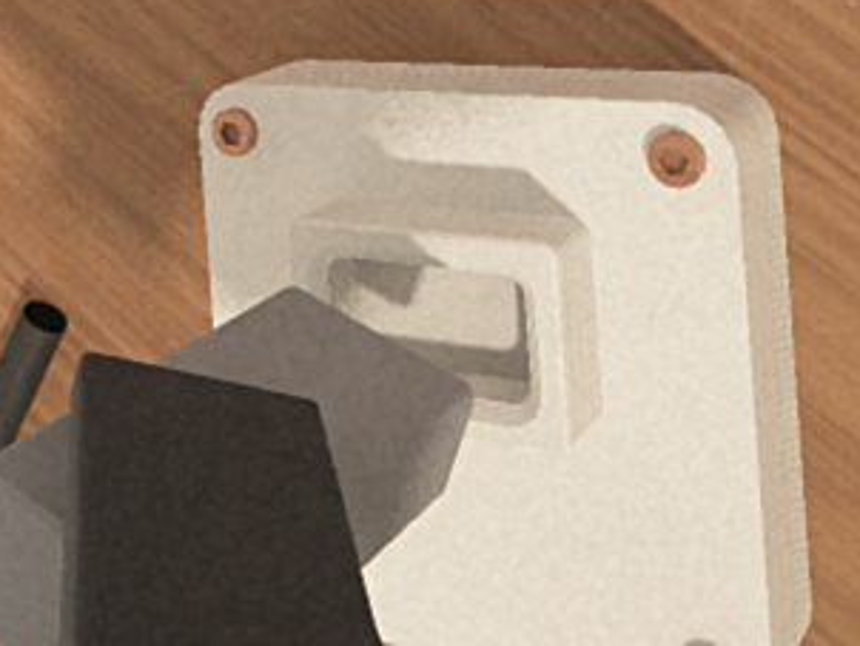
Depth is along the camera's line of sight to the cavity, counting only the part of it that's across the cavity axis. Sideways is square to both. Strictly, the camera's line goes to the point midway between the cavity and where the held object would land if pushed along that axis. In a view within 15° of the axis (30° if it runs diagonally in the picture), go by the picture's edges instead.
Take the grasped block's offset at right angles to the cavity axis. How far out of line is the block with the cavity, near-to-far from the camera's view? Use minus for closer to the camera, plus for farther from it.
+1 mm

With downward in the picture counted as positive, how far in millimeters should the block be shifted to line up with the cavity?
-1 mm

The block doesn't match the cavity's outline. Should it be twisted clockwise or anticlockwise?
anticlockwise

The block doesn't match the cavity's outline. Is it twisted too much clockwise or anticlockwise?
clockwise

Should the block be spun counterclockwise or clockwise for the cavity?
Counterclockwise
